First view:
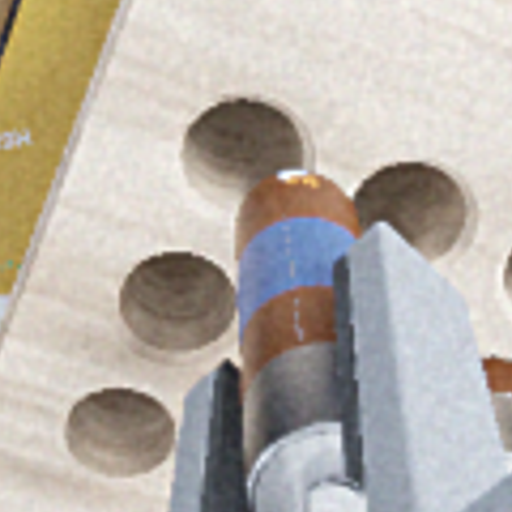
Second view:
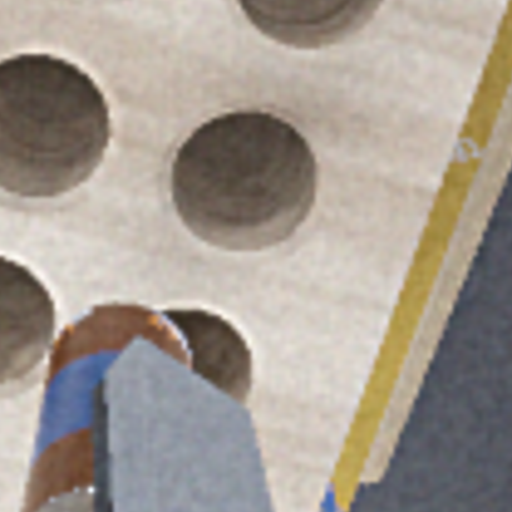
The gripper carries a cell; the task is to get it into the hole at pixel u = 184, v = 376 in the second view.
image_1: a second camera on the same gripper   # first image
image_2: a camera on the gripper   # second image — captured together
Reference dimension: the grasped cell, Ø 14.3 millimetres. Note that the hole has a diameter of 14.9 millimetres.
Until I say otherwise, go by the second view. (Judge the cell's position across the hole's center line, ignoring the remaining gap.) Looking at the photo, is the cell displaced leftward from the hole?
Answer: Yes

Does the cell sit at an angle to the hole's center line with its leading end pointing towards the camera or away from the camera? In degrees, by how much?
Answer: 1 degree towards

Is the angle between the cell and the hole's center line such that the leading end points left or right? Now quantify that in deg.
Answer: 1 degree right

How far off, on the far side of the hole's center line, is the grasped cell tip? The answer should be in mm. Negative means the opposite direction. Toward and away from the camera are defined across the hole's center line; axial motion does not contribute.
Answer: -4

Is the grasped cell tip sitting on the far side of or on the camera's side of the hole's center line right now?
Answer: camera's side
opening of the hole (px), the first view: [242, 161]
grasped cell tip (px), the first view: [295, 225]
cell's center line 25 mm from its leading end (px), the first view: [311, 338]
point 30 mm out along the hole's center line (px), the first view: [245, 289]
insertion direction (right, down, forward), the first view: [-0.05, -0.45, 0.89]
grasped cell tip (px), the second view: [120, 365]
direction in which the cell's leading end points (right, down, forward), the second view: [0.07, -0.40, 0.91]
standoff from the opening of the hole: 7 mm
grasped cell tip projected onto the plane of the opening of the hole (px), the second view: [121, 339]
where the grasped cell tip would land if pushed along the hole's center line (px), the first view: [293, 199]
